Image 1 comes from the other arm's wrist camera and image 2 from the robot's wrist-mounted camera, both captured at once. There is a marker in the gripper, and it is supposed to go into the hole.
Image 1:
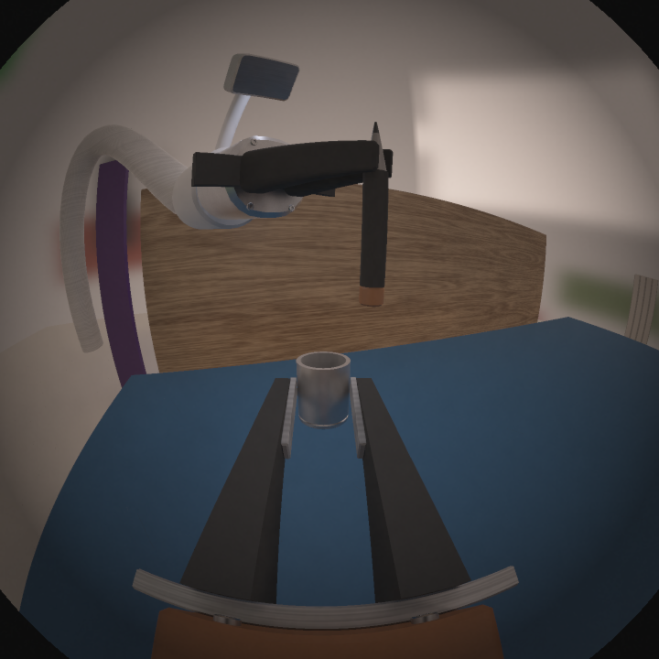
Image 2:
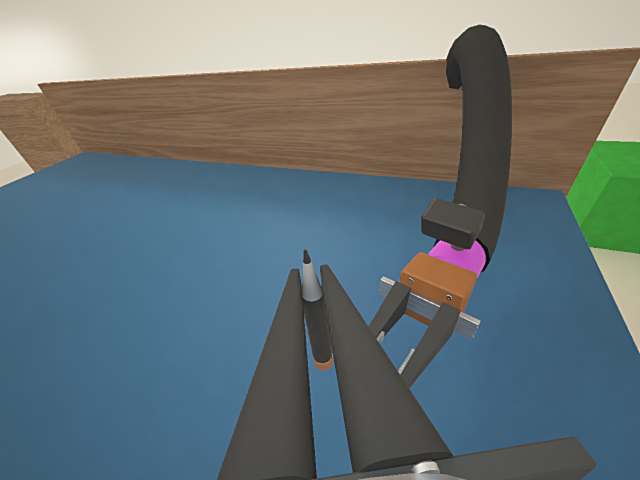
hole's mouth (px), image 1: (323, 359)
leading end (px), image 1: (370, 304)
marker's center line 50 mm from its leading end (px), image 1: (375, 200)
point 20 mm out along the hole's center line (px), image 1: (323, 314)
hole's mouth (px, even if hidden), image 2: (371, 374)
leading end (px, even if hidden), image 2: (323, 361)
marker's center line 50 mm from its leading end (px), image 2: (315, 310)
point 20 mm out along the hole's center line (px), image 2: (370, 361)
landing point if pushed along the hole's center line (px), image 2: (328, 375)
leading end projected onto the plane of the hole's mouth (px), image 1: (369, 347)
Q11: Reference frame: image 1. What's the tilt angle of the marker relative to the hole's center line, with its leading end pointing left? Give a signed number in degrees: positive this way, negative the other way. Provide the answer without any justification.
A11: 1
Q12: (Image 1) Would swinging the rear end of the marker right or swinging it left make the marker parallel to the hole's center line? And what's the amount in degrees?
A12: left, 1°
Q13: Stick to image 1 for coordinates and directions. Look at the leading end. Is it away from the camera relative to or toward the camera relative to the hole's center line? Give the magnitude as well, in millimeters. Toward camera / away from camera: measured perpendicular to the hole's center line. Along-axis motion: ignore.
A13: away, 19.8 mm
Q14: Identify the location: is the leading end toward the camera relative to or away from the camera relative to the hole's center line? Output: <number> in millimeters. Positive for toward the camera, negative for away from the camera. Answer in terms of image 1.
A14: -19.8
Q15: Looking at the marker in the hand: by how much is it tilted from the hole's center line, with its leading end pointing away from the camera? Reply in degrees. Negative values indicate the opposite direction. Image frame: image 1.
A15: 6
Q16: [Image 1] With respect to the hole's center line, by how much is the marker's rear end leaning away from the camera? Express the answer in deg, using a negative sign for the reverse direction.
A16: -6
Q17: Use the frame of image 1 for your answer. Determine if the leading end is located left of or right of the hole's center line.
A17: right
